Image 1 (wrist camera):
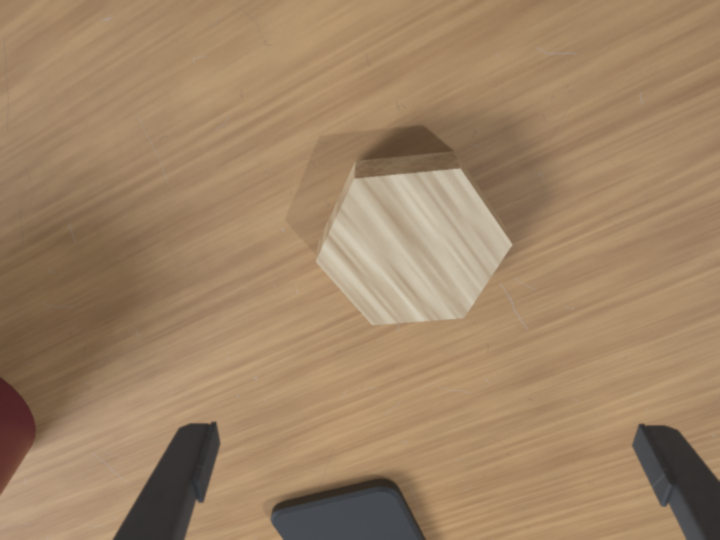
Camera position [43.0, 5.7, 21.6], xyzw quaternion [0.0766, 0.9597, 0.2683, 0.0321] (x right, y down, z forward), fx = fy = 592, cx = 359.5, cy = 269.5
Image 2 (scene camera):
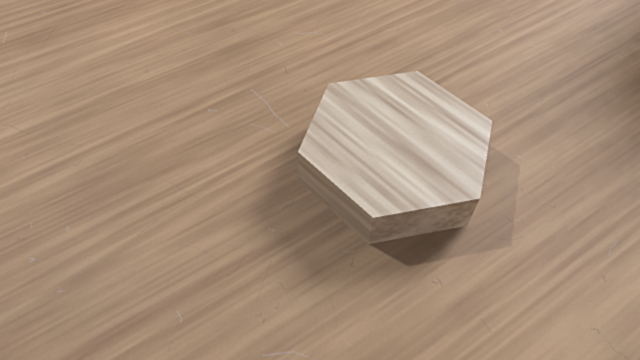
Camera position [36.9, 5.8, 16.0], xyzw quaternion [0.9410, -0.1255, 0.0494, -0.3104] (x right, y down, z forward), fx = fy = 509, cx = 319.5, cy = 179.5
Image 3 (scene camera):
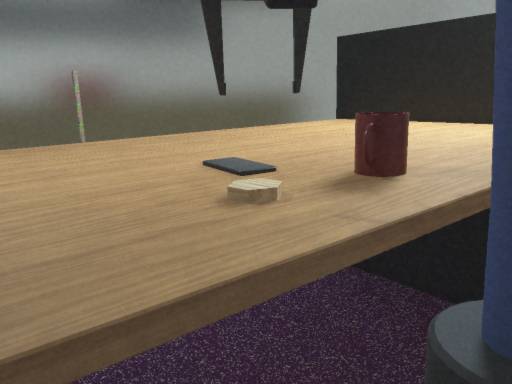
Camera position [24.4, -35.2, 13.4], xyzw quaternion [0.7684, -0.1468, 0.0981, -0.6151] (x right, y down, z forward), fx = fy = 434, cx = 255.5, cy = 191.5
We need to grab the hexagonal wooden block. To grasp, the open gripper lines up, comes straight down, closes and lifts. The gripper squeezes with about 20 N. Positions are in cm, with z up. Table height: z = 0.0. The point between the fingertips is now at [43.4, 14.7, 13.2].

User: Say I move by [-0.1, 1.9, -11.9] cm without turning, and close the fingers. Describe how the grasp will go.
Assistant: It's held firmly, and lifts cleanly.
